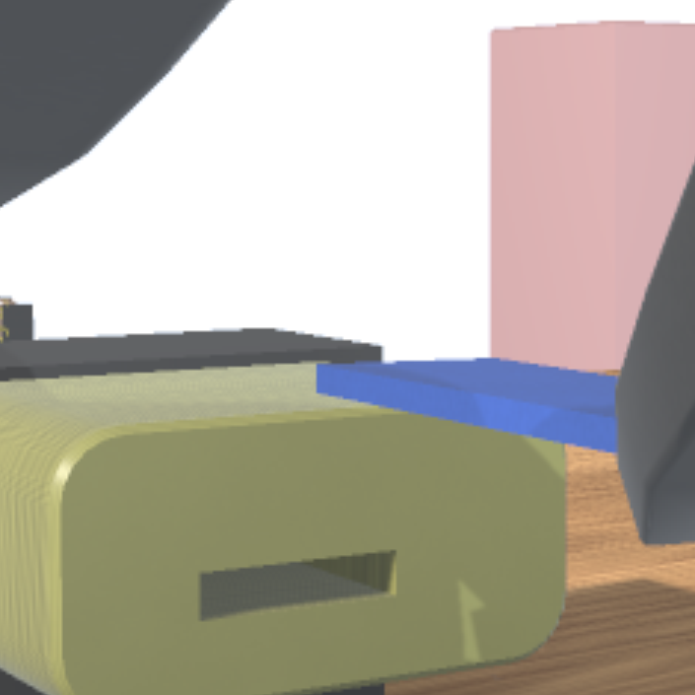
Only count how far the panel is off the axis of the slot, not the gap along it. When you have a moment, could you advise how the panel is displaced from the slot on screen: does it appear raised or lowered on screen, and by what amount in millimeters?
Raised, 20.5 mm
